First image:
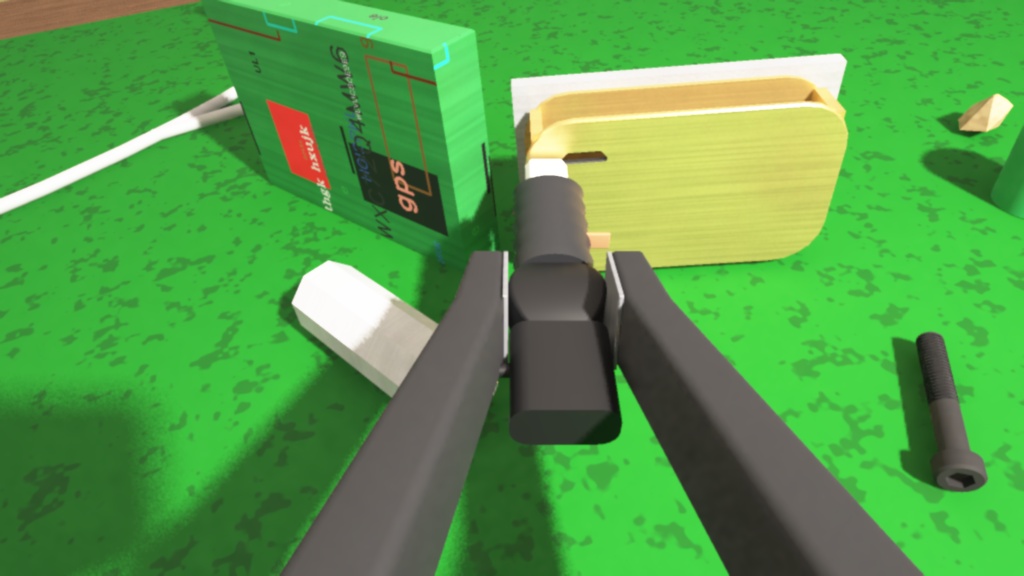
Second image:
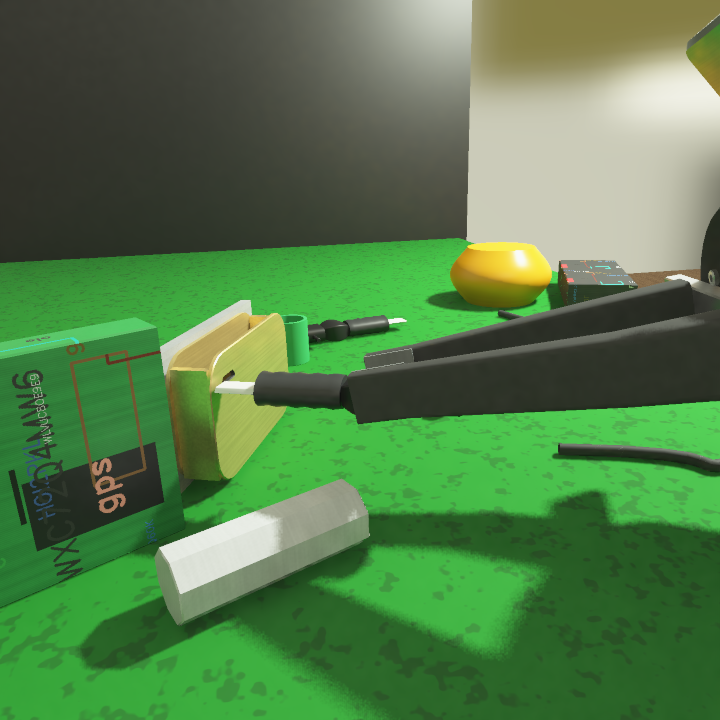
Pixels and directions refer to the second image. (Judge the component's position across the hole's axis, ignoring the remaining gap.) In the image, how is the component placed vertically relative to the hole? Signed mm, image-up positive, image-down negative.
-3.4 mm
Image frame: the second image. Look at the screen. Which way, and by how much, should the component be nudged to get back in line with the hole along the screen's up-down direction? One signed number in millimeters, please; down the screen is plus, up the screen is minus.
-3.4 mm
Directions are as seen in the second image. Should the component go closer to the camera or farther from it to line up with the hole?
Farther
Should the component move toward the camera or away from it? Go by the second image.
away
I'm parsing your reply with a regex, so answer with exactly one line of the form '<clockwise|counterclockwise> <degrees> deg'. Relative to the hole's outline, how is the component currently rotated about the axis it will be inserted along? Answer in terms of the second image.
clockwise 4.6 deg
